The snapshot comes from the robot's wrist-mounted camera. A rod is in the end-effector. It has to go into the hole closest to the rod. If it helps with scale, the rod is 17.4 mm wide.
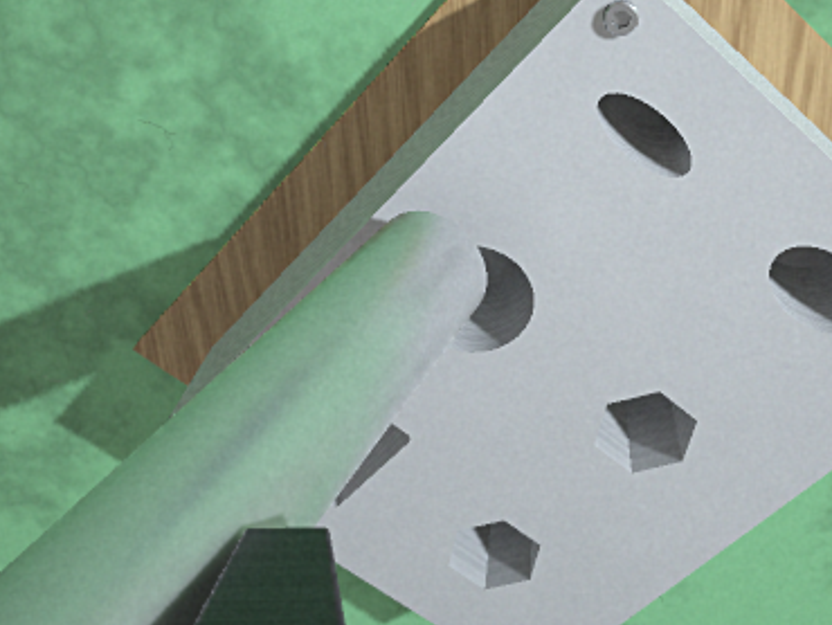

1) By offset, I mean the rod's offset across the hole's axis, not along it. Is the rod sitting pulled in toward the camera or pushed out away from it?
Pulled in toward the camera, 9.7 mm.
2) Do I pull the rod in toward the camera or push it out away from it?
Push it out away from the camera, 9.7 mm.
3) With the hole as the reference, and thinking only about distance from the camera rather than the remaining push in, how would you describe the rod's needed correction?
Further from the camera
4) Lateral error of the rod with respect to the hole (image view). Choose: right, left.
Left
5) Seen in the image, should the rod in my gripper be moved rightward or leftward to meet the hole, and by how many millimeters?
Rightward, 6.5 mm
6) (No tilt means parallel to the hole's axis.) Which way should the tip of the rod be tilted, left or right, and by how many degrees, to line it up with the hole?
Left, 19 degrees
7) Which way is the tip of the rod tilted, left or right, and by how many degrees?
Right, 19 degrees
